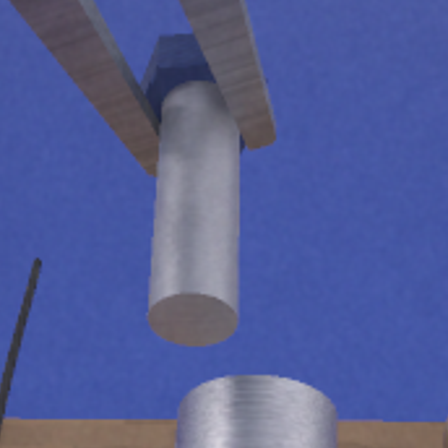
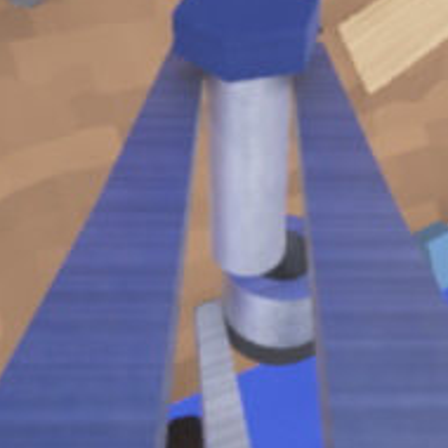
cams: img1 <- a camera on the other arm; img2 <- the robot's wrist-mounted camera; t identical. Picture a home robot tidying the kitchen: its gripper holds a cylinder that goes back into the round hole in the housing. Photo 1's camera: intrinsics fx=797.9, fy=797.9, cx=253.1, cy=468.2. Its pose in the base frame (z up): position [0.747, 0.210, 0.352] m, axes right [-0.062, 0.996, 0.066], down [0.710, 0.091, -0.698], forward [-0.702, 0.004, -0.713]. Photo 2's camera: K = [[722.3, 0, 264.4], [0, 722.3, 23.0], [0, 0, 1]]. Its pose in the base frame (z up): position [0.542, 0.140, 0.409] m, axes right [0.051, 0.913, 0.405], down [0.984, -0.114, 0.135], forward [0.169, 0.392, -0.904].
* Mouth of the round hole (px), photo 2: [280, 254]
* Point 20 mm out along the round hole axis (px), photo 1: [262, 332]
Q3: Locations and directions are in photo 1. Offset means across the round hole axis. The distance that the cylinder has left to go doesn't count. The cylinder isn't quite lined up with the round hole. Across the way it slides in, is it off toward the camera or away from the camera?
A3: toward
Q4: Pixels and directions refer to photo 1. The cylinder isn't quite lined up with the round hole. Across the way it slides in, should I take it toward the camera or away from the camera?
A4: away
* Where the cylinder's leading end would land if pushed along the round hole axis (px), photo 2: [245, 293]
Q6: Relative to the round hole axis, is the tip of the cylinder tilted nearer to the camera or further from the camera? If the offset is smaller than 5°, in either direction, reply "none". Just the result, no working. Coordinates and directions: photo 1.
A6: none
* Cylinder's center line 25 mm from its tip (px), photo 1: [196, 219]
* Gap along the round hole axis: 1.53 cm
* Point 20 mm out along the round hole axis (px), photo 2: [285, 194]
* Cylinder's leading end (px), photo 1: [192, 321]
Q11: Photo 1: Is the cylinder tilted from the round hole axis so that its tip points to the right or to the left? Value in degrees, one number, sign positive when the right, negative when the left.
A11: 3
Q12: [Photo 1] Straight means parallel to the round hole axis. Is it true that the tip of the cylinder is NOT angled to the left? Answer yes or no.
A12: yes
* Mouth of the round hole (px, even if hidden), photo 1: [257, 418]
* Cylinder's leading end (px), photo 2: [247, 246]
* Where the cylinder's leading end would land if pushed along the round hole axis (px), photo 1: [186, 389]
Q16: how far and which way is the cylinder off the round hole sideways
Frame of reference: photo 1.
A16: 13.7 mm left
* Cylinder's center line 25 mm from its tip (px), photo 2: [247, 163]
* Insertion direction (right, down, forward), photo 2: [-0.05, 0.89, 0.46]
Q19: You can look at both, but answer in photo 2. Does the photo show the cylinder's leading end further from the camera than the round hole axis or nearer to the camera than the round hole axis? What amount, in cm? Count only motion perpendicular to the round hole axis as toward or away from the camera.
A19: Nearer, 1.38 cm
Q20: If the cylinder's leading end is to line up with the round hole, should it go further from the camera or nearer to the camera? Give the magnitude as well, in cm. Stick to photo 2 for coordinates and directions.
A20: Further, 1.38 cm
